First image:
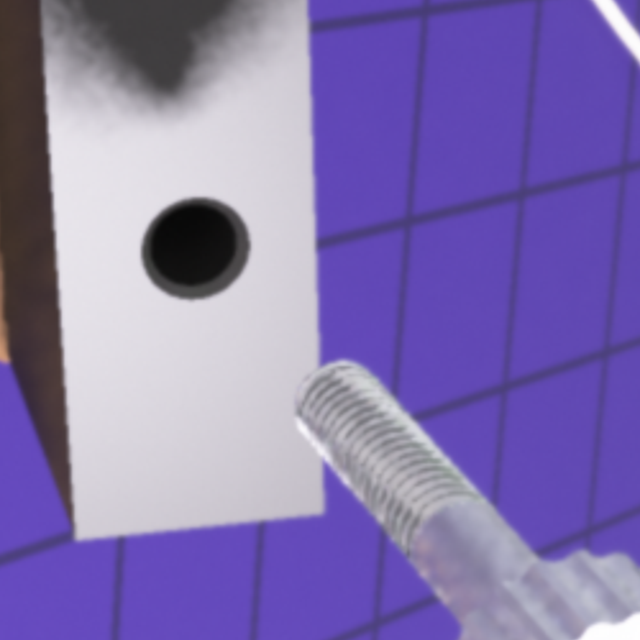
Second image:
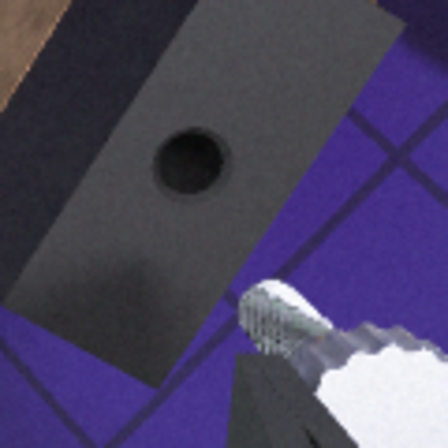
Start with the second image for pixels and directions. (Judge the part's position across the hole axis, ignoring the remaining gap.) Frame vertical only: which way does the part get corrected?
Toward the top
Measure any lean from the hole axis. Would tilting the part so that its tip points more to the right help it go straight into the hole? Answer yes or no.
no
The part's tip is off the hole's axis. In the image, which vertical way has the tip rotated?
Down
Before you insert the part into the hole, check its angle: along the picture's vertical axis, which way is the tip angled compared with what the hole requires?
Down
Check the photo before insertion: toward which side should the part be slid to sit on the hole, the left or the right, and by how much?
The right, 3 mm
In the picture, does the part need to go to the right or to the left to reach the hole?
It needs to go to the right.
